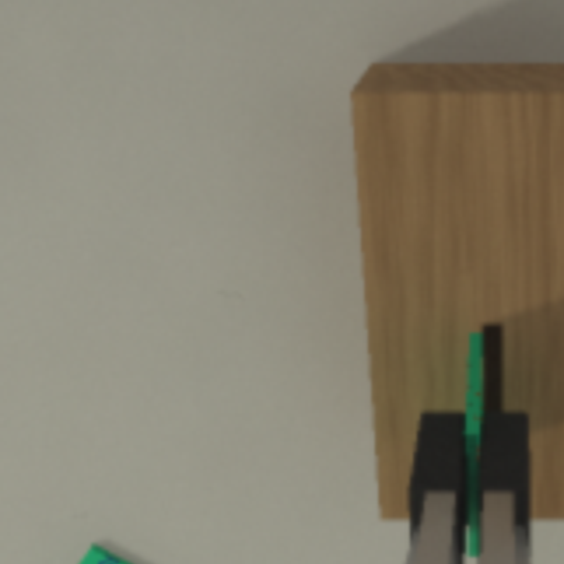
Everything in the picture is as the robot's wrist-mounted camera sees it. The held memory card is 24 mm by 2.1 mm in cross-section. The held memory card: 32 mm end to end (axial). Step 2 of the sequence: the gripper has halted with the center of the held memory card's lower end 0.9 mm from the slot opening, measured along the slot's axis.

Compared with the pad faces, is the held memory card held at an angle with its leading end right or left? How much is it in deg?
left, 1 degree

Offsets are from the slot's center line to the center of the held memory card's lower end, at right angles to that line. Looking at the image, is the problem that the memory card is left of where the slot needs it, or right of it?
It's left of it.

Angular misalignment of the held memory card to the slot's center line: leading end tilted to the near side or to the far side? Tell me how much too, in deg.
near side, 4 degrees

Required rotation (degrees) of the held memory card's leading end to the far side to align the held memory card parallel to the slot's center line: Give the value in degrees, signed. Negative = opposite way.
4

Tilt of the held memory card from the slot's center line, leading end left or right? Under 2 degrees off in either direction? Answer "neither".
neither
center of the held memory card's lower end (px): (476, 391)
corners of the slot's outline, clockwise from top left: (482, 323), (502, 323), (502, 448), (483, 448)
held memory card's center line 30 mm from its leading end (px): (473, 490)
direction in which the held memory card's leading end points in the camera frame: [-0.01, -0.51, 0.86]
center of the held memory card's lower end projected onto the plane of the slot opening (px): (476, 388)
